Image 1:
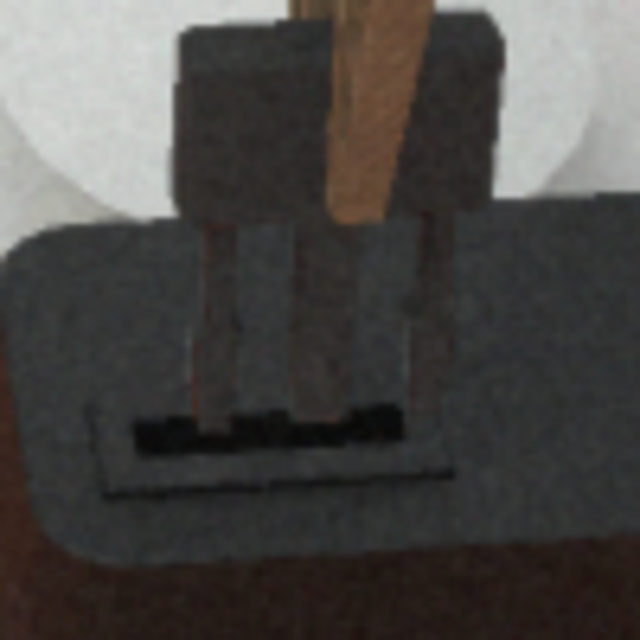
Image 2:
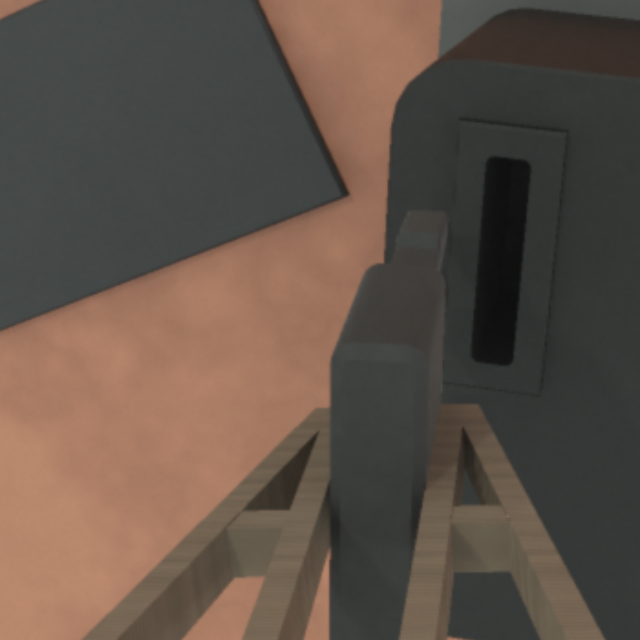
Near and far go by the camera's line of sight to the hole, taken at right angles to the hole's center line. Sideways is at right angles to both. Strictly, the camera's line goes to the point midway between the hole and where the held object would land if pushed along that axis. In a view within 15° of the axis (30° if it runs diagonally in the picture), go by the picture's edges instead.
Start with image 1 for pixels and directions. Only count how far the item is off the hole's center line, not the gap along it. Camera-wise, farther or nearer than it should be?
Nearer

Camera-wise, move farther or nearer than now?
Farther

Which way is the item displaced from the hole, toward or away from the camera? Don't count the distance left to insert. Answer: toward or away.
toward

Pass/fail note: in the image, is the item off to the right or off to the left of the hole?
Off to the right

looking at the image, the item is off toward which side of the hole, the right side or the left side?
the right side

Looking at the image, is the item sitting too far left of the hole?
No

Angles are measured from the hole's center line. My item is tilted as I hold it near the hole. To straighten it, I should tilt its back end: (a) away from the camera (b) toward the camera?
b

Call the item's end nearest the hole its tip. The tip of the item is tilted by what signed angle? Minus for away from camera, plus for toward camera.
+8°

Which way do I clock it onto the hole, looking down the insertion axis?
Clockwise

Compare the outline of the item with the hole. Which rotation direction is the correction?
Clockwise

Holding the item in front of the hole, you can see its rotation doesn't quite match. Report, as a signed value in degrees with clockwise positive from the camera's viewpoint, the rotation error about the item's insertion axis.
-2 degrees

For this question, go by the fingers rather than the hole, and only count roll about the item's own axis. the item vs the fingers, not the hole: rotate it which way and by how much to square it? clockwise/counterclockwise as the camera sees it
counterclockwise, 5°
